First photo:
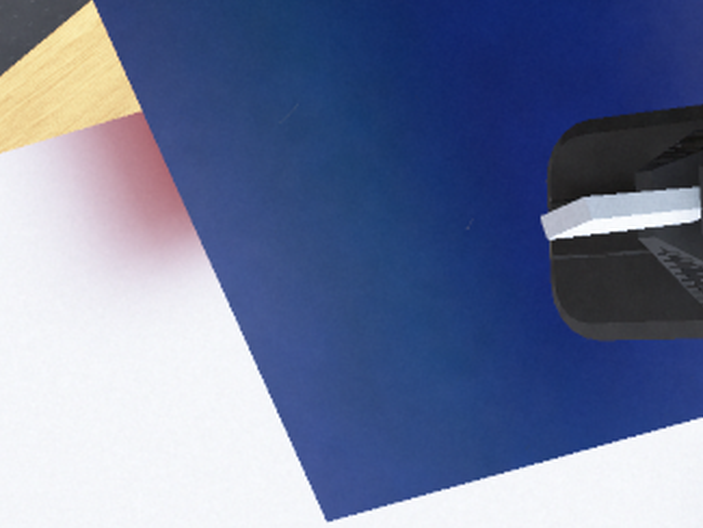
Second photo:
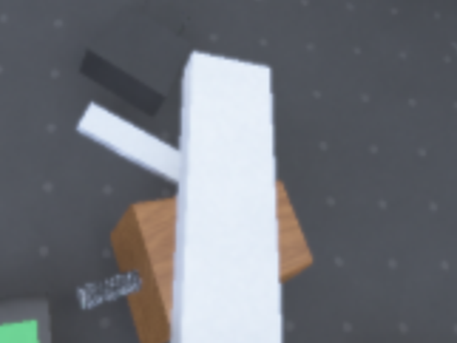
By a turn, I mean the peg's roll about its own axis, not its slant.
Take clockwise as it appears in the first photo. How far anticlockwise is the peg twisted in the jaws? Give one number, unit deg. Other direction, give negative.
16

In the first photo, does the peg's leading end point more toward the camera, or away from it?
toward

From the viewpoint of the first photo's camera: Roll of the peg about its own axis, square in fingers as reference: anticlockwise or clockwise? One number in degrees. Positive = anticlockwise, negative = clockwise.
16

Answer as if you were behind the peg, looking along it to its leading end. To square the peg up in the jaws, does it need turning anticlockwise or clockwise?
anticlockwise
